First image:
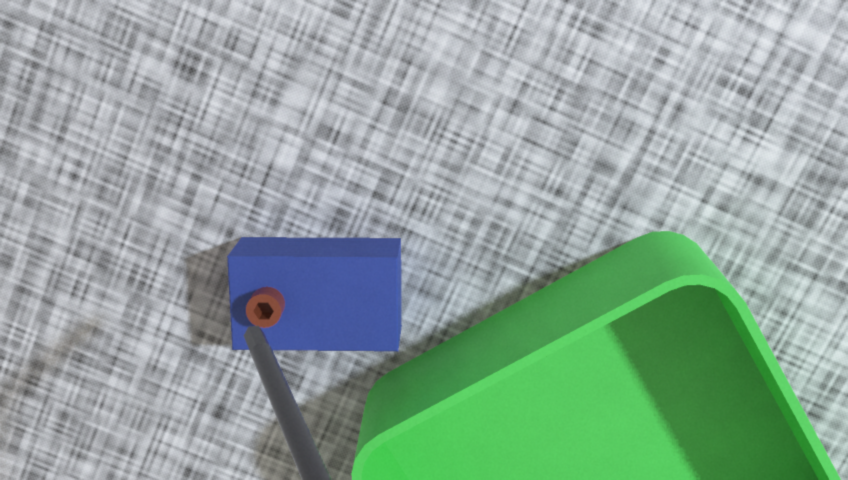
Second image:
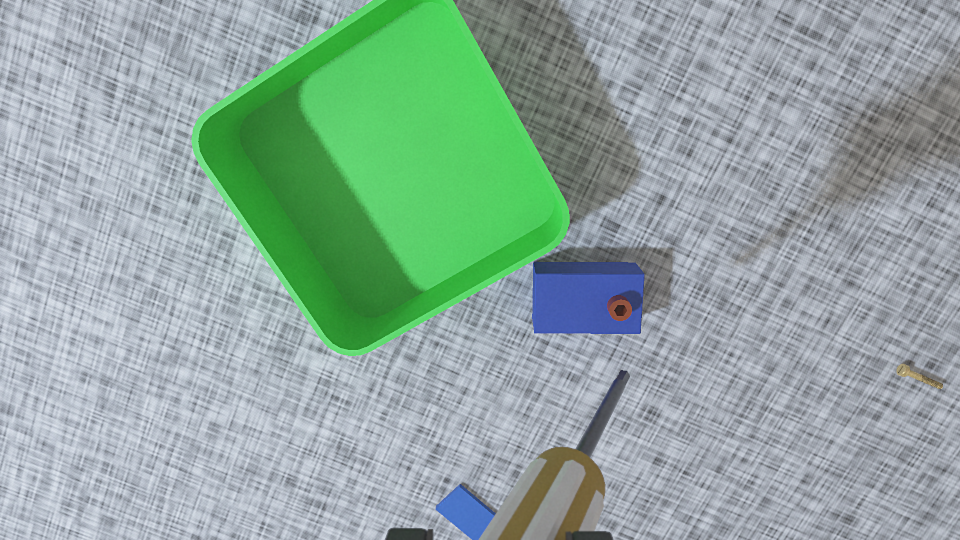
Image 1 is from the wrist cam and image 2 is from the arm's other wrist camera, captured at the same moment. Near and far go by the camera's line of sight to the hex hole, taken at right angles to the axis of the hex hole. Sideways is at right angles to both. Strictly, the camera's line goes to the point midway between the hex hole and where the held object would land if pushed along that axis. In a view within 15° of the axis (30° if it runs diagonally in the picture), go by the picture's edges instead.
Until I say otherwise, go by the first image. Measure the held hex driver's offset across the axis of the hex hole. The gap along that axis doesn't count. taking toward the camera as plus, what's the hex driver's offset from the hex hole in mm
+11 mm

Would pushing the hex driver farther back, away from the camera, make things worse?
No

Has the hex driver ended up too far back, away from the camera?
No

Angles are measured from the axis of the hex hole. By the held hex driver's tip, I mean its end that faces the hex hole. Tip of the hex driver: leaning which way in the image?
Left
